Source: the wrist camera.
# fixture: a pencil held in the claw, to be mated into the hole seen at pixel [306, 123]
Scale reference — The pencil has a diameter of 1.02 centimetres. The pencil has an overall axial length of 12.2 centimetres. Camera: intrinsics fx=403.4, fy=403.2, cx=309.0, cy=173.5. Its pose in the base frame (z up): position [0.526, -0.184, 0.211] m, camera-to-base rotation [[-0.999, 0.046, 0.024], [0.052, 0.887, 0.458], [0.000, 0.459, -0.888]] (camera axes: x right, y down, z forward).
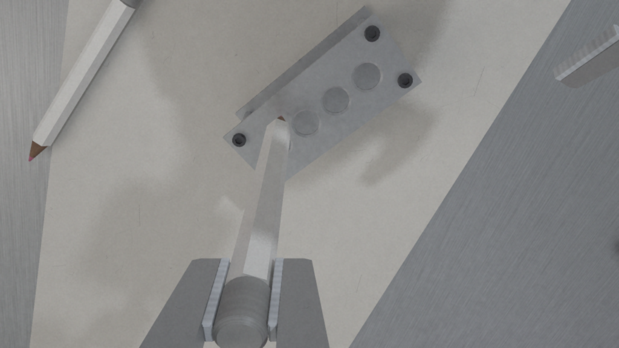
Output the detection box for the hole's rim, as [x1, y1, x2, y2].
[293, 111, 319, 135]

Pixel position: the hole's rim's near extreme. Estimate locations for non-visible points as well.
(307, 111)

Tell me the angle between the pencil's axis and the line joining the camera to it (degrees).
20

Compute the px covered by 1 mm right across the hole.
2.2

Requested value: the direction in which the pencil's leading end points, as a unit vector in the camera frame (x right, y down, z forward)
[0.00, -0.46, 0.89]

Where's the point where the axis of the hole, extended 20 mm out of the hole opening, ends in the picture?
(305, 140)

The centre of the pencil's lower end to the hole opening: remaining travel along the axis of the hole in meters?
0.002 m

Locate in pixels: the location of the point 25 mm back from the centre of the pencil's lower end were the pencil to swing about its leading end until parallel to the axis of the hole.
(277, 137)

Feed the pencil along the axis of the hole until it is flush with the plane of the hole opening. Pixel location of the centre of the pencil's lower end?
(281, 115)

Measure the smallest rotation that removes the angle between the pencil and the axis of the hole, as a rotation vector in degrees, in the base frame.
[0, 0, 0]

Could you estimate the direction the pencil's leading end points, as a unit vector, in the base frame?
[0.00, 0.00, -1.00]

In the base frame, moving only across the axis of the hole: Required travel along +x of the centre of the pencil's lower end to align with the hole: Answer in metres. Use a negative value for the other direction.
-0.011

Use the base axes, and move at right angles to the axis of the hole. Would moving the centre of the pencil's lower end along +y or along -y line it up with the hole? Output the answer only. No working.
+y

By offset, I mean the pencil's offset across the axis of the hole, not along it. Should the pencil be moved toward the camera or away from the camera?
away from the camera

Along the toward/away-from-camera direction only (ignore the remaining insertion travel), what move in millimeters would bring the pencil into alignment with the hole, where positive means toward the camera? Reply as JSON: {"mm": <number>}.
{"mm": -3}

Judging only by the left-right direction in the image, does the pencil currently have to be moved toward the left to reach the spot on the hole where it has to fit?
No

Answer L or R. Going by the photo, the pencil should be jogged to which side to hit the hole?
R
